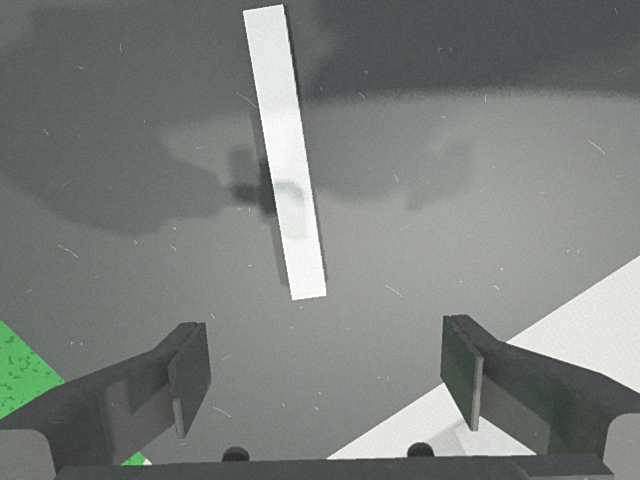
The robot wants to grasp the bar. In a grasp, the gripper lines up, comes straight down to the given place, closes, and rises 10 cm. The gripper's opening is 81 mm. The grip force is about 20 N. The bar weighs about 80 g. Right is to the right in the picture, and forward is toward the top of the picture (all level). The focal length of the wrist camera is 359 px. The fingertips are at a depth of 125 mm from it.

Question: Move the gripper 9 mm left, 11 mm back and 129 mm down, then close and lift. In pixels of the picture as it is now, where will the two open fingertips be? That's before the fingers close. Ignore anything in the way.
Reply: [251, 270] and [366, 266]

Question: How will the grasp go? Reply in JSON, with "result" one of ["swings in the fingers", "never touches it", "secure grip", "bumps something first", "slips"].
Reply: {"result": "secure grip"}
